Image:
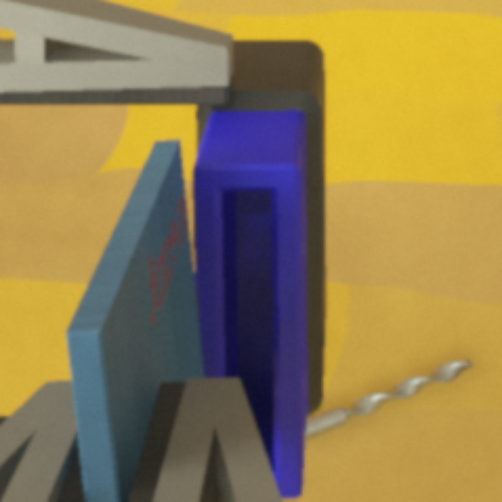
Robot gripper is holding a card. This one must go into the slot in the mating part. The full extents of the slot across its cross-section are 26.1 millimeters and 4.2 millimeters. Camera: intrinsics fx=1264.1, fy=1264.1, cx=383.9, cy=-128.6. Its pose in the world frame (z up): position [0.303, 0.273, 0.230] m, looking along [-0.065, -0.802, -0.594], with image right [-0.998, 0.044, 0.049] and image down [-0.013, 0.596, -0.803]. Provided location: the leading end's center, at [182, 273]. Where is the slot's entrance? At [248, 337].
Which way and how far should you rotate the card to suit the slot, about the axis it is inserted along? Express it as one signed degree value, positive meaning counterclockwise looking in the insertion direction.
-4°
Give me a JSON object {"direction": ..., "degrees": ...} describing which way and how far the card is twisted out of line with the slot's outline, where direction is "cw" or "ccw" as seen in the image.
{"direction": "ccw", "degrees": 4}
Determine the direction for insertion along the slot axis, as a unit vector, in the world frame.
[-0.03, -0.88, -0.47]
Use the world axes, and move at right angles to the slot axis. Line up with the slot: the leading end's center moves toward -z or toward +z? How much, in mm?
-z, 5.1 mm
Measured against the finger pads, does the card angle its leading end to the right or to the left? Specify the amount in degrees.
Right, 1 degree
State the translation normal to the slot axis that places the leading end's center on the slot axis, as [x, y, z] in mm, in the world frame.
[-5.6, 2.9, -5.1]
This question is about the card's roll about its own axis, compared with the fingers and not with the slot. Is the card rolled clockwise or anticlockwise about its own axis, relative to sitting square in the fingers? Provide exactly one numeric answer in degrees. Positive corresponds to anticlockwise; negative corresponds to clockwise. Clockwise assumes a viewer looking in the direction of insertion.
4
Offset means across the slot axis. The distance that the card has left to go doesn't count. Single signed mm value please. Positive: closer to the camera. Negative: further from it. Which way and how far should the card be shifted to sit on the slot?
-4.6
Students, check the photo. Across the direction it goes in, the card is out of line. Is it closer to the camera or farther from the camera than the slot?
Closer
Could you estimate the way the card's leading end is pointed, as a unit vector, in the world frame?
[-0.05, -0.88, -0.47]
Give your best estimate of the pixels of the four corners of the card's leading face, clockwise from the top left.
[155, 140], [180, 138], [207, 403], [183, 405]
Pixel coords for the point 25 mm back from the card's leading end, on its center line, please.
[126, 449]
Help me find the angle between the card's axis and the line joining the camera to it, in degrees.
27 degrees
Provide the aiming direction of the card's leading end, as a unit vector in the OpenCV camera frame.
[-0.01, -0.15, 0.99]
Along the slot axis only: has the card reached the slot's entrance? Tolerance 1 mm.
Yes
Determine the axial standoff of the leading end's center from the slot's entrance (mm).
0.2 mm
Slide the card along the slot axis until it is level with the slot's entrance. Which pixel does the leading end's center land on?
[182, 272]
